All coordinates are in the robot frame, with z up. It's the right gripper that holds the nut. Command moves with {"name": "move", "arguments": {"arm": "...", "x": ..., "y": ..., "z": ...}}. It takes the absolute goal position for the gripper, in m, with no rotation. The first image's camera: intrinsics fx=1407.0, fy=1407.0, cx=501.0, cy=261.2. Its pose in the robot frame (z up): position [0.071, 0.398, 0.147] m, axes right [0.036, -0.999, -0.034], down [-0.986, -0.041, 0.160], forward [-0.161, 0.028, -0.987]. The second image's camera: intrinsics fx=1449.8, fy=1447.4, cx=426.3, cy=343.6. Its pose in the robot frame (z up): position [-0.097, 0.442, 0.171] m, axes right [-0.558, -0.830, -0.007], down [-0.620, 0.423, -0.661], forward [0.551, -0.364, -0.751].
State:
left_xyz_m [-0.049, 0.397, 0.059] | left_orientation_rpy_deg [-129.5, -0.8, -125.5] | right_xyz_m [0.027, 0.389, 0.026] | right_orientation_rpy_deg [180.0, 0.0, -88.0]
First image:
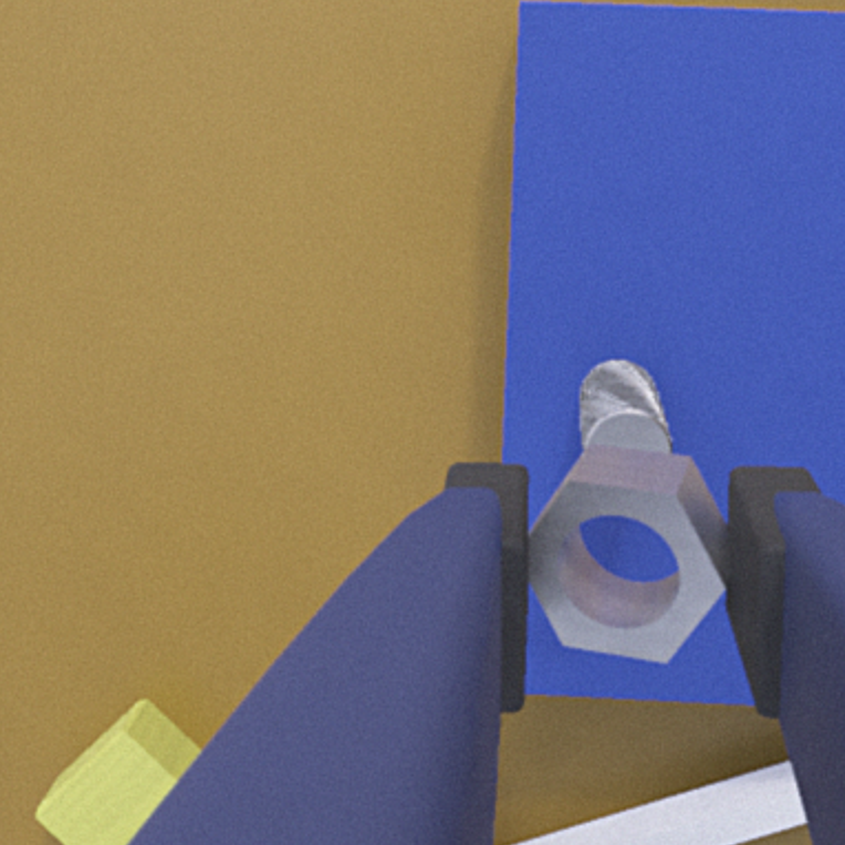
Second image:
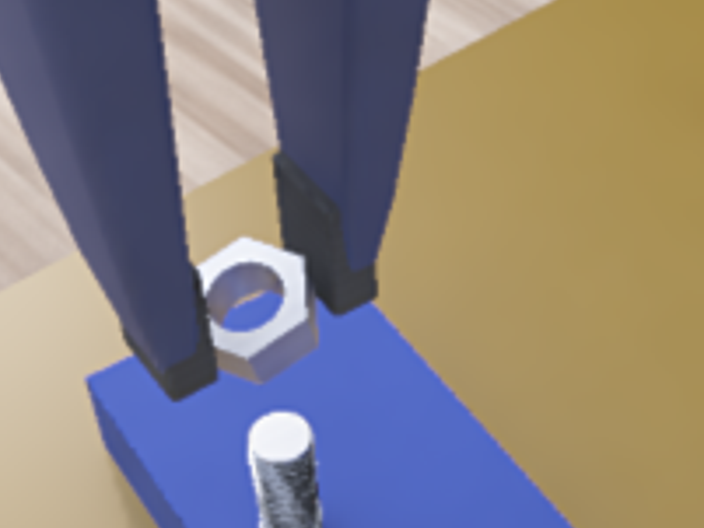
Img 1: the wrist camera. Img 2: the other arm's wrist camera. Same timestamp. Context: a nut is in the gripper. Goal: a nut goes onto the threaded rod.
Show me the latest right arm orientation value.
[180.0, 0.0, -88.0]

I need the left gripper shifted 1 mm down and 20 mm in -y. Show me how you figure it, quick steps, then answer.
Now at [-0.049, 0.397, 0.059]
Move by [0.000, -0.020, -0.001]
x: -0.049 + 0.000 = -0.049
y: 0.397 - 0.020 = 0.377
z: 0.059 - 0.001 = 0.058
Final answer: {"name": "move", "arguments": {"arm": "left", "x": -0.049, "y": 0.377, "z": 0.058}}

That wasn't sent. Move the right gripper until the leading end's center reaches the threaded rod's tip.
{"name": "move", "arguments": {"arm": "right", "x": 0.027, "y": 0.388, "z": 0.001}}
